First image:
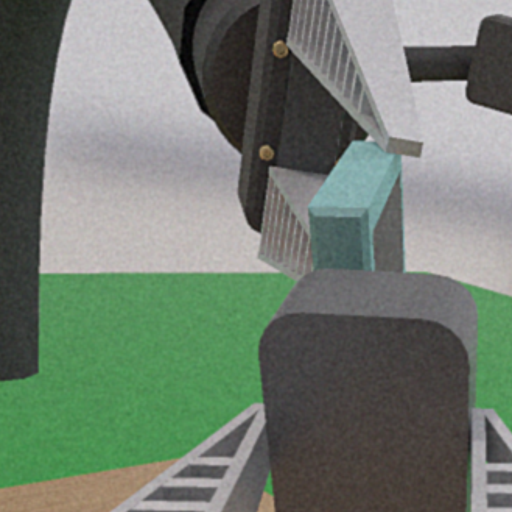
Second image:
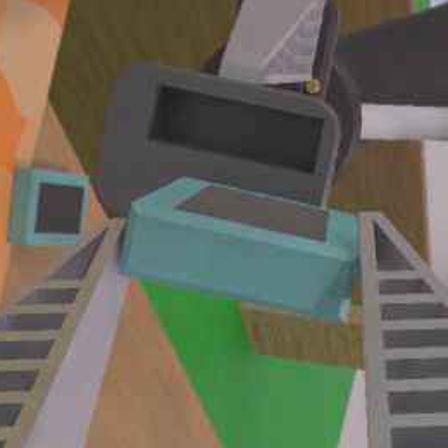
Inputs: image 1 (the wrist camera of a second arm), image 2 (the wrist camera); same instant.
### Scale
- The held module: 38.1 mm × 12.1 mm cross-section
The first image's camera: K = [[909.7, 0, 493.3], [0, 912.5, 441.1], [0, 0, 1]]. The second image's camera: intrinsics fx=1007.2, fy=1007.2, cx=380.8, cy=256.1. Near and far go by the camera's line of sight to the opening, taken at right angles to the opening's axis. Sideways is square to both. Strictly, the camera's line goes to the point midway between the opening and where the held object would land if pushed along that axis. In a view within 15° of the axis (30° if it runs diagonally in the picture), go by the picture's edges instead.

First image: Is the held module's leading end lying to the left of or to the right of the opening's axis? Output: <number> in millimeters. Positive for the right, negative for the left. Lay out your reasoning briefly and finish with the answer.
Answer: Tip at (343, 299), opening at (422, 383)
Gap along the axis ≈ 13.4 mm
Pushed straight in, it lands at (330, 324)
Its miss has a component of 106.9 px to the left
Scale that way ≈ 5.08 px/mm
Offset = 106.9 / 5.08 = 21.0 mm
So: -21.0
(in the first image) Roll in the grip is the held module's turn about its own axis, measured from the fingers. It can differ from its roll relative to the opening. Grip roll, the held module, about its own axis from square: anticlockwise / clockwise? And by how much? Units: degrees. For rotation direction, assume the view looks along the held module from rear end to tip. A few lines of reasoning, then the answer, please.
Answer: Across its tip, its midline runs from (321, 298) to (365, 300)
Square in the fingers, that would run from (321, 293) to (364, 305)
So it's rolled about 14° clockwise
So: Clockwise, 14°
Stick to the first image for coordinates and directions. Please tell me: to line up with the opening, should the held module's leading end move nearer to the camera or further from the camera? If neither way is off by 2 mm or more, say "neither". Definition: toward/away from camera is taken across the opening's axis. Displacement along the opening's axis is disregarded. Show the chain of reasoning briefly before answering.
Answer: Tip at (343, 299), opening at (422, 383)
Gap along the axis ≈ 13.4 mm
Pushed straight in, it lands at (330, 324)
Its miss has a component of 20.7 px nearer to the camera
Scale that way ≈ 4.49 px/mm
Offset = 20.7 / 4.49 = 4.6 mm
So: Further
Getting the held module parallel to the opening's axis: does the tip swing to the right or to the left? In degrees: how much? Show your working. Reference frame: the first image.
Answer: Tip at (343, 299)
50 mm back along its center line: (377, 224)
If it were straight, that would be at (381, 227)
The difference has a component of 4.8 px to the left
At about 3.98 px/mm, that's 4.8 / 3.98 = 1.2 mm
Its rear end leans asin(1.2 / 50) = 1° that way, so its tip points to the right
So: Left, 1°
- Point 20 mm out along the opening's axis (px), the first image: (432, 342)
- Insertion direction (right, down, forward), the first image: [-0.05, 0.50, -0.86]
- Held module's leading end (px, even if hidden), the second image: (265, 222)
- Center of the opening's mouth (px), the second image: (235, 129)
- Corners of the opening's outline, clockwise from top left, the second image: (156, 83), (324, 119), (313, 174), (146, 139)
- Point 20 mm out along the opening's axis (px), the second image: (224, 130)
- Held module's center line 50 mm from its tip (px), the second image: (243, 257)
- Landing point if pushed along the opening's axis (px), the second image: (270, 216)
